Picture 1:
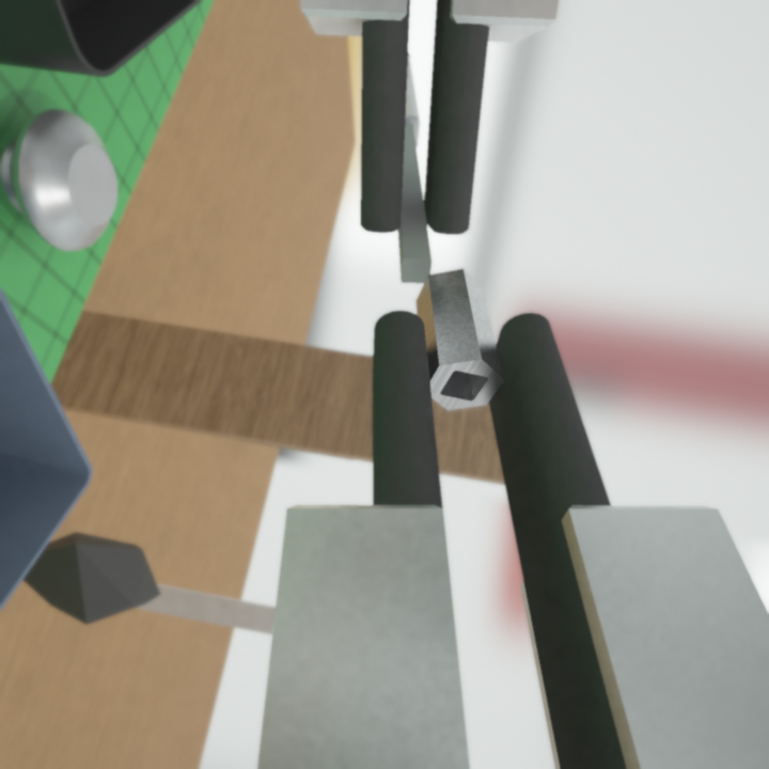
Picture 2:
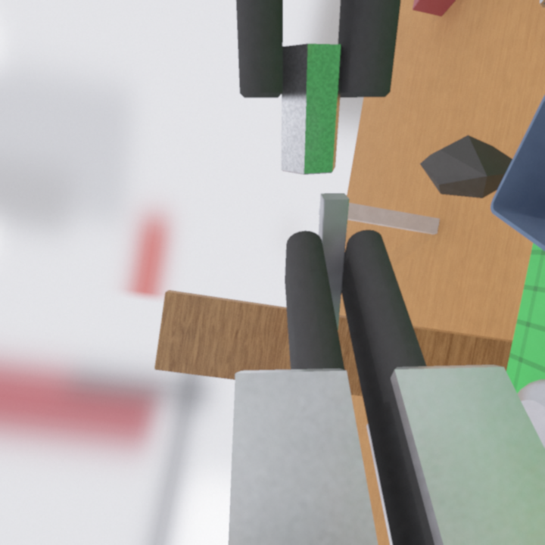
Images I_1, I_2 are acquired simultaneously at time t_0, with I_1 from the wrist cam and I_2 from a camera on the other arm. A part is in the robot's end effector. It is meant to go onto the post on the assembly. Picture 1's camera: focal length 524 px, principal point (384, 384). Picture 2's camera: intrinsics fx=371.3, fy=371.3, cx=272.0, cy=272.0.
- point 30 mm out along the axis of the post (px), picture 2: (343, 59)
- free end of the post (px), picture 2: (334, 196)
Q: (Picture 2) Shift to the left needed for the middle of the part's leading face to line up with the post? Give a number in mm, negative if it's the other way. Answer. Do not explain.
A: -6.7
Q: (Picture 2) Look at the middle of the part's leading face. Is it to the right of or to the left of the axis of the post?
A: left
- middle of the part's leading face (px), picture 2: (308, 169)
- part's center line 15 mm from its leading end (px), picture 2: (311, 102)
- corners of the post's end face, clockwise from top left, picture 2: (320, 193), (344, 192), (349, 199), (323, 199)
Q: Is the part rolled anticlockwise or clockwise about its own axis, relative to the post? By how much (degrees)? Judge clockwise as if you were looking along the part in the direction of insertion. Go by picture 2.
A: 16° clockwise
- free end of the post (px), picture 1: (416, 271)
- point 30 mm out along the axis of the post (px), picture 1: (426, 372)
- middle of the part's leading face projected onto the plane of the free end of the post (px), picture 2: (307, 195)
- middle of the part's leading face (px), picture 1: (448, 294)
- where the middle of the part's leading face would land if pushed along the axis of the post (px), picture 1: (445, 275)
